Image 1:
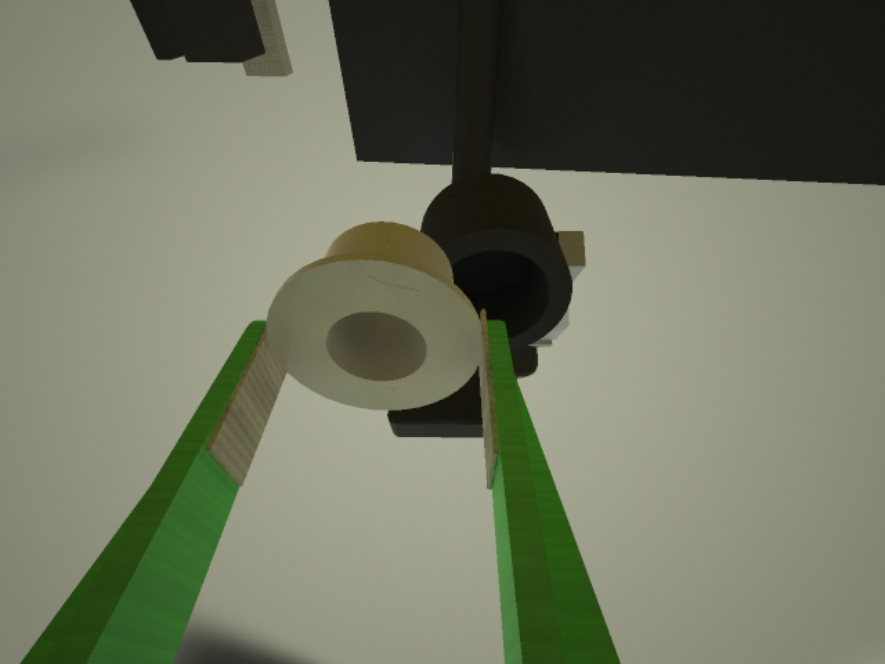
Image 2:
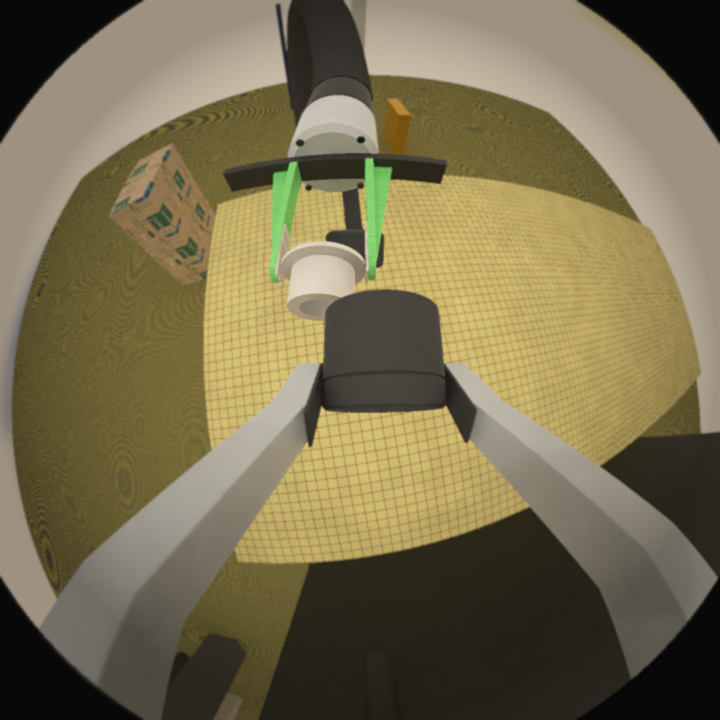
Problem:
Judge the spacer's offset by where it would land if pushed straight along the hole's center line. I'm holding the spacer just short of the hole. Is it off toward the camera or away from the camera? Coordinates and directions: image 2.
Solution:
It's off away from the camera.
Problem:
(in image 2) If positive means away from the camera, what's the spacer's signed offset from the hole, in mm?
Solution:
+14 mm
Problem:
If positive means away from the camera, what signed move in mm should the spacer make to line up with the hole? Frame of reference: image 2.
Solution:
-14 mm
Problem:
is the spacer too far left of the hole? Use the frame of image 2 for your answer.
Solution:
yes
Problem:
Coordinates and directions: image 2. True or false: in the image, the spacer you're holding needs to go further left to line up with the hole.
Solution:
False
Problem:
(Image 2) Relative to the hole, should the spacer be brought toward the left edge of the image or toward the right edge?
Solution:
It should be brought toward the right edge.
